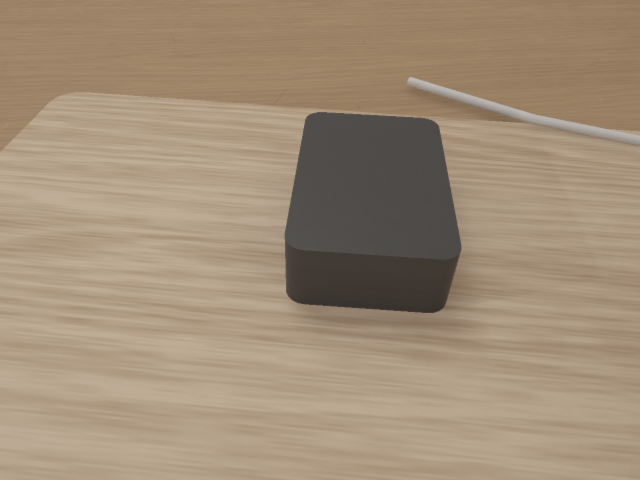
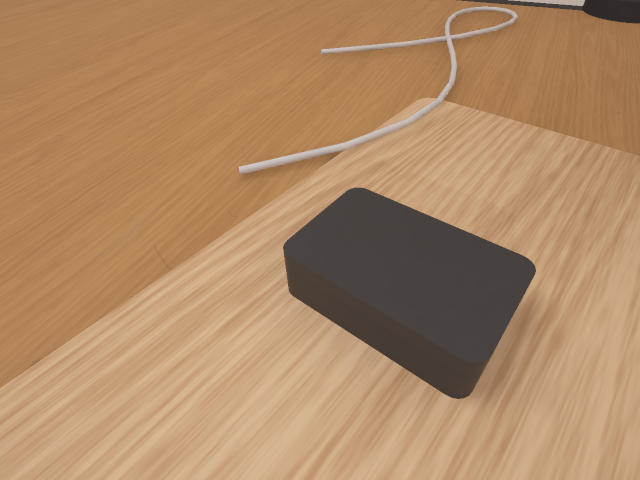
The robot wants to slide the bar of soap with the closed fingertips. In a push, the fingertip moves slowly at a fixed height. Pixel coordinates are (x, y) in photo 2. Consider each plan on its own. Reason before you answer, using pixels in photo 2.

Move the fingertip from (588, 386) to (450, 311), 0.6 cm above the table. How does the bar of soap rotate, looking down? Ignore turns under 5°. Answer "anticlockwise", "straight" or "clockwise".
Center of mass: (400, 277)
Looking along the push, its line passes 0.1 cm right of the center of mass.
That leaves almost no lever to turn it.
Answer: straight

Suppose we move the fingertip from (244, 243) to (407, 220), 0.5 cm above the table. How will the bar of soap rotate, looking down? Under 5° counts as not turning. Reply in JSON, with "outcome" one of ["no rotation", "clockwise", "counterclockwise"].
Center of mass: (400, 277)
Looking along the push, its line passes 4.0 cm left of the center of mass.
Pushing on the left turns it clockwise.
Answer: {"outcome": "clockwise"}

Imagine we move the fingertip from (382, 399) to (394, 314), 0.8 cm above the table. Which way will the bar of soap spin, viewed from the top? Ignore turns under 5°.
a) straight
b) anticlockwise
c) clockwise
Center of mass: (400, 277)
The line of the push goes through the center of mass.
That leaves almost no lever to turn it.
Answer: a

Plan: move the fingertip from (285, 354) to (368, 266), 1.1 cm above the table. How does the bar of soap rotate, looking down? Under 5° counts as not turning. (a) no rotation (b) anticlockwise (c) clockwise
Center of mass: (400, 277)
Looking along the push, its line passes 1.4 cm left of the center of mass.
Pushing on the left turns it clockwise.
Answer: c

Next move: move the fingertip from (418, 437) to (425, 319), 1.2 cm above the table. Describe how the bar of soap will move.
Center of mass: (400, 277)
Looking along the push, its line passes 1.0 cm right of the center of mass.
Pushing on the right turns it counterclockwise.
Answer: It slides, and turns counterclockwise by about 20° (seen from above).

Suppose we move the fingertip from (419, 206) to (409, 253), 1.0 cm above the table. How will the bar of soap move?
Center of mass: (400, 277)
Looking along the push, its line passes 0.1 cm left of the center of mass.
That leaves almost no lever to turn it.
Answer: It slides along with almost no turn.
